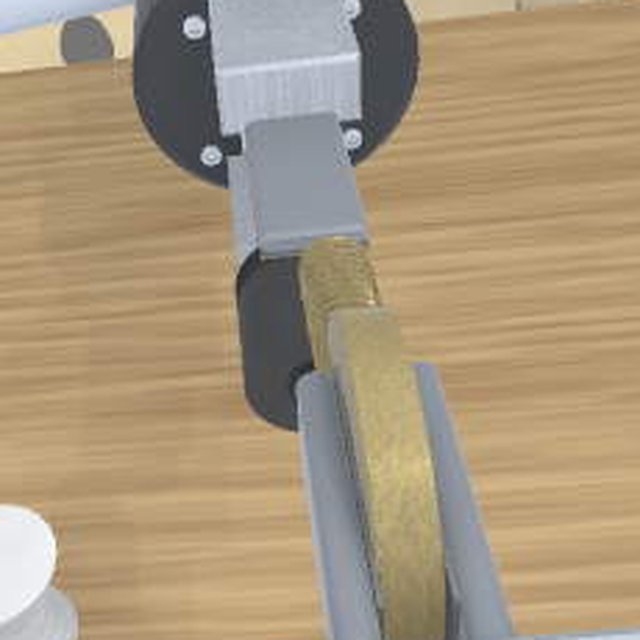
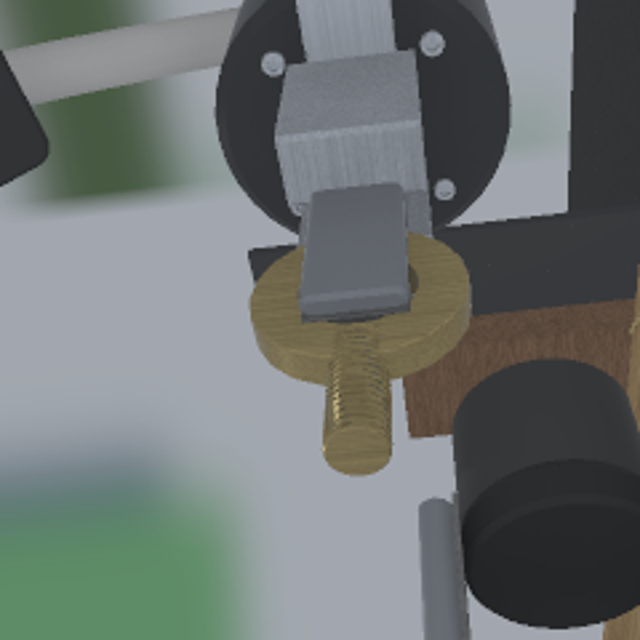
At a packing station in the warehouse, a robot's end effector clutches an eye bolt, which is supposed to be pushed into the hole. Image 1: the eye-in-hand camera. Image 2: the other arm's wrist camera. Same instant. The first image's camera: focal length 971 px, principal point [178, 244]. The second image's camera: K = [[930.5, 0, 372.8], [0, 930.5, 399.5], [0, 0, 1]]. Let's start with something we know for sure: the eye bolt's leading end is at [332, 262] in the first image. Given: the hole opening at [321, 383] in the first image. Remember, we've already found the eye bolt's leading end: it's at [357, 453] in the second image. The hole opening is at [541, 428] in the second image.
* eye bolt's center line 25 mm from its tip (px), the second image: [359, 343]
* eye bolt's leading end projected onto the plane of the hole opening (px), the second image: [357, 457]
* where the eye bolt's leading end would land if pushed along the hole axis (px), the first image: [331, 258]

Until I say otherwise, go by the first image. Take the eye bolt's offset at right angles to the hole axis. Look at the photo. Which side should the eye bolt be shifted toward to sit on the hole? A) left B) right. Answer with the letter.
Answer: A

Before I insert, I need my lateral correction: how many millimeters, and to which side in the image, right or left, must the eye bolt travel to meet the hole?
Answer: 5 mm, left

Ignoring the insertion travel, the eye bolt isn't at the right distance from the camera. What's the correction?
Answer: Move it farther from the camera.

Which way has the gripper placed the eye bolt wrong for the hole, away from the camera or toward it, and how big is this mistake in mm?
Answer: Toward the camera, 25 mm.

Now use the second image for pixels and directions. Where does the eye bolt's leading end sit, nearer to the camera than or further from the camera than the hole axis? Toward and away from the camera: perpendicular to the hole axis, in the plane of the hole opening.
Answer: further
